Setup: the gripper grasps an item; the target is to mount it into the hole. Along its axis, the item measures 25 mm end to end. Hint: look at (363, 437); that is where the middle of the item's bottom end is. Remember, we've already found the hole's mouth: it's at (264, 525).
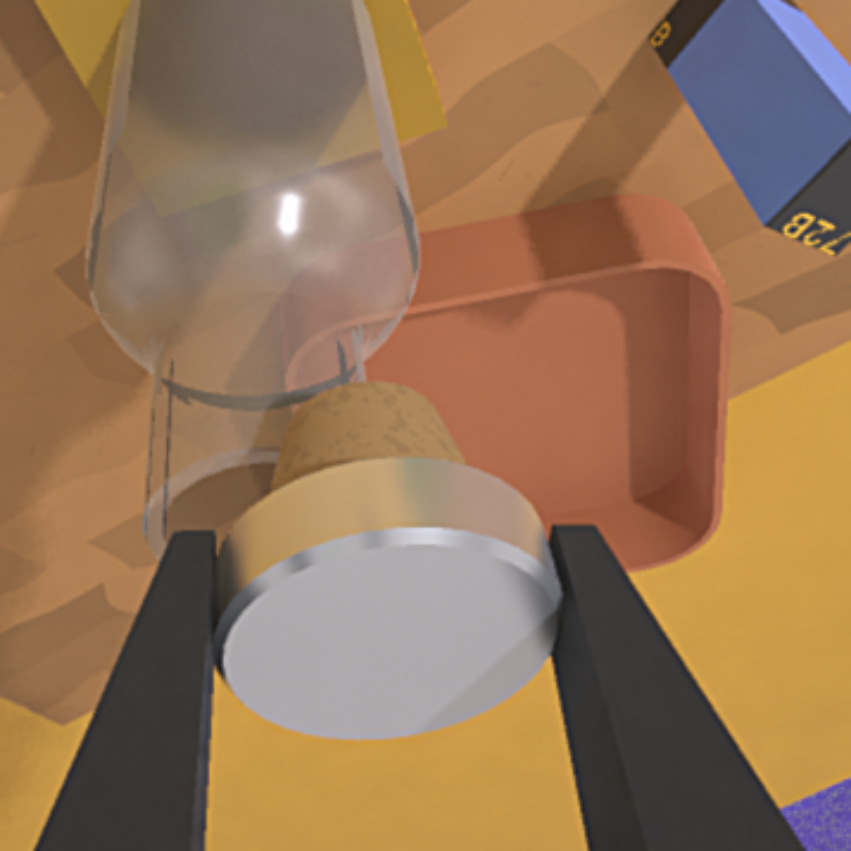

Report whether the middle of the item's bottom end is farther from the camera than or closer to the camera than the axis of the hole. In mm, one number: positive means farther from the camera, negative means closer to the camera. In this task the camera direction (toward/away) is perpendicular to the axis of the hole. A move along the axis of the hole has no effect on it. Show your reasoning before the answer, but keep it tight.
Leading end at (363, 437), hole at (264, 525)
Gap along the axis ≈ 0.6 mm
Pushed straight in, it lands at (362, 432)
Its miss has a component of 82.5 px closer to the camera
Scale that way ≈ 5.1 px/mm
Offset = 82.5 / 5.1 = 16.2 mm
So: -16.2
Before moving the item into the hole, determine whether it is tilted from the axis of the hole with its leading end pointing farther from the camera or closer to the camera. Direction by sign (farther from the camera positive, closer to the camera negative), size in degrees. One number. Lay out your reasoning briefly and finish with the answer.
If it were straight, the item would be seen about 53° from end-on
It's seen about 50° from end-on
Its rear end leans 53 - 50 = 3° closer to the camera, so its leading end points farther from the camera
So: 3
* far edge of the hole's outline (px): (271, 581)
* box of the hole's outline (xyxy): [162, 462, 364, 582]
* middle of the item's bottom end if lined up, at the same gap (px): (264, 530)
